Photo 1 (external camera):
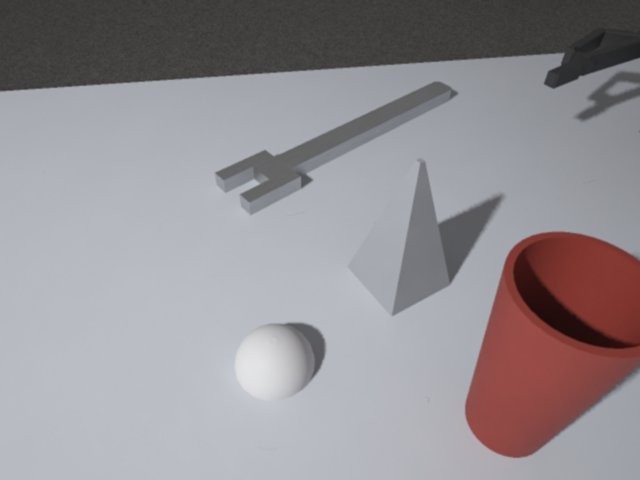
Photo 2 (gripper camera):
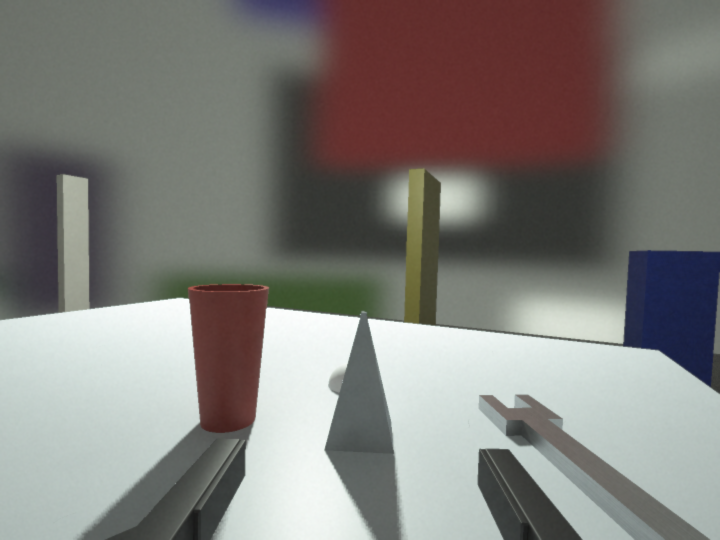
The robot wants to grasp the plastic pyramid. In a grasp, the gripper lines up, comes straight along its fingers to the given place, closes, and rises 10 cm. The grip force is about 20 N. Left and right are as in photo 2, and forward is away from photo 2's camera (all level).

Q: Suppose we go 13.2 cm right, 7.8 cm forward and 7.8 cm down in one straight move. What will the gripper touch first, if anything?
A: The table
